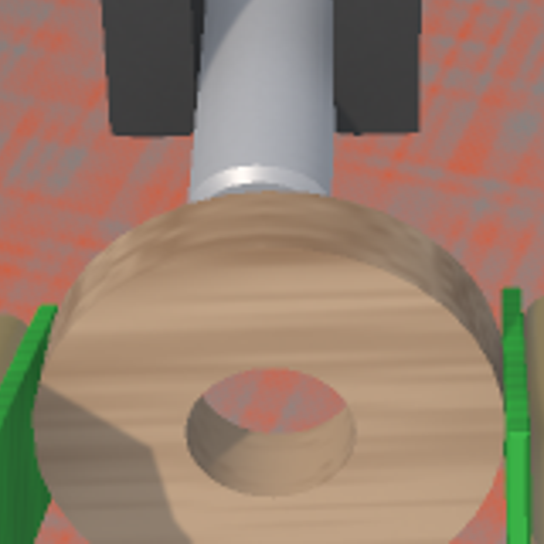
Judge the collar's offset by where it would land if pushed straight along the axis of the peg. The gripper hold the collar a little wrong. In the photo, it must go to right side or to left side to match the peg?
Left side

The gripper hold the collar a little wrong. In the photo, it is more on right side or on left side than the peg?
Right side

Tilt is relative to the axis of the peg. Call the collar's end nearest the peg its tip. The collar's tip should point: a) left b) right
a

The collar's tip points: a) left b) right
b

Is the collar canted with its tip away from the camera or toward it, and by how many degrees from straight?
Tip away from the camera, 15°
